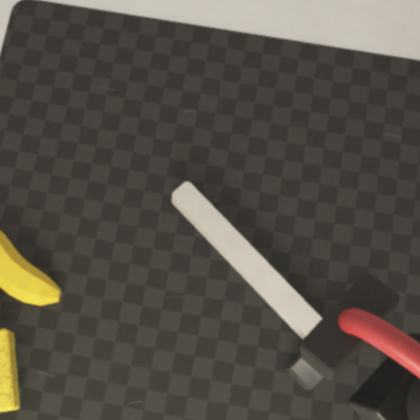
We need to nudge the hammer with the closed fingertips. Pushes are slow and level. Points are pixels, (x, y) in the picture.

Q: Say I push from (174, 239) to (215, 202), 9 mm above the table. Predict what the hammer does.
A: It slides, and turns clockwise by about 15° (seen from above).
